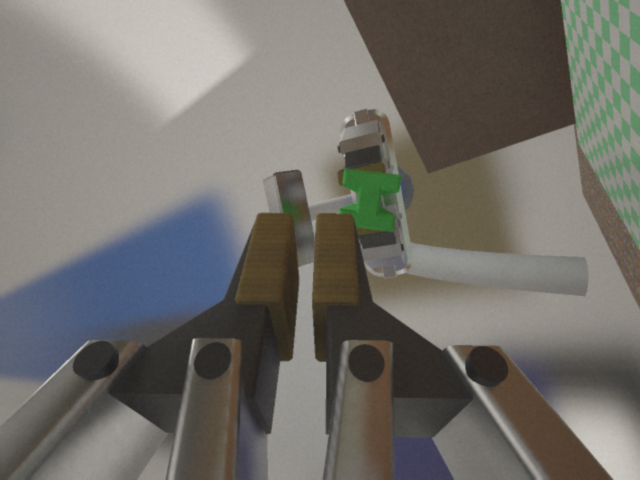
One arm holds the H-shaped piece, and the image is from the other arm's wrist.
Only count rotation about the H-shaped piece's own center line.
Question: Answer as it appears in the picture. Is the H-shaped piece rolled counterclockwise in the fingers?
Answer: No
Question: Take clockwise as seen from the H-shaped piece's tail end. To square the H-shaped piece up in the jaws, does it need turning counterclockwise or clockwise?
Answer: Clockwise
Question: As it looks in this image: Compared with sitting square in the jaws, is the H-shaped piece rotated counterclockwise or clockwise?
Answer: Clockwise
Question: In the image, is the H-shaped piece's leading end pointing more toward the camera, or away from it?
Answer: Toward
